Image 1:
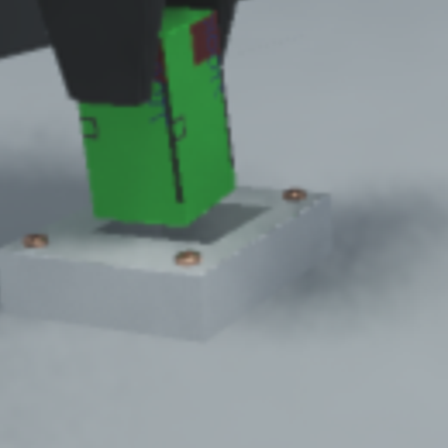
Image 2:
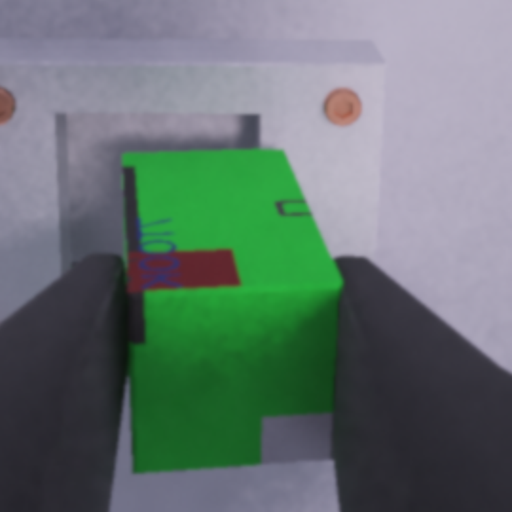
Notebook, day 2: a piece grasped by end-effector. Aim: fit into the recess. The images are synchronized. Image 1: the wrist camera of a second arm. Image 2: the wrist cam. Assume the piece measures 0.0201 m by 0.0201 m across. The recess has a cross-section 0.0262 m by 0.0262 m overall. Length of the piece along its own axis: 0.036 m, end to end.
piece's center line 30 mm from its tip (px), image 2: (229, 349)

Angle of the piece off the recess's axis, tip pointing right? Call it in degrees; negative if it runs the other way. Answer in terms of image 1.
4

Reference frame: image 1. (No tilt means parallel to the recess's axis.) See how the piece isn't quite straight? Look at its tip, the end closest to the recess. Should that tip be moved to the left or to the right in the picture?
Left

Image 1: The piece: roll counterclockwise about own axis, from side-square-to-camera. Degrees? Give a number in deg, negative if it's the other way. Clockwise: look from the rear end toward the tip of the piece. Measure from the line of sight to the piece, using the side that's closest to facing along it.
-32

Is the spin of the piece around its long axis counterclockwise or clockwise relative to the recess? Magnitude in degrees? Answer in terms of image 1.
0°
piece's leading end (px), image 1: (166, 205)
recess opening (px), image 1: (183, 219)
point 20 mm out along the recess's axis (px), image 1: (177, 118)
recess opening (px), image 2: (159, 208)
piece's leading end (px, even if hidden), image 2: (202, 223)
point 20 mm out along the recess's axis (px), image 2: (152, 277)
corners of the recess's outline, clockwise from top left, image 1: (90, 231), (159, 196), (273, 207), (210, 244)
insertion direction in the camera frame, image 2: [-0.05, -0.30, 0.95]

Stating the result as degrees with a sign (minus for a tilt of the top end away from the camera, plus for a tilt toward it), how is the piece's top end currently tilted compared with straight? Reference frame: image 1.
+4°

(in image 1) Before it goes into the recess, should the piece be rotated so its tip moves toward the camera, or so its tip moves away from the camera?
It should be rotated so its tip moves toward the camera.
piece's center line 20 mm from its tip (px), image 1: (153, 104)
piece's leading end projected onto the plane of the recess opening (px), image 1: (168, 227)
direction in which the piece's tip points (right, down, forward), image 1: [0.10, 0.94, 0.34]

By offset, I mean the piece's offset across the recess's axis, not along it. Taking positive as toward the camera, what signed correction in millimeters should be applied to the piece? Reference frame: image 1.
-4.8 mm
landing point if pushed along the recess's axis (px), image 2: (202, 209)
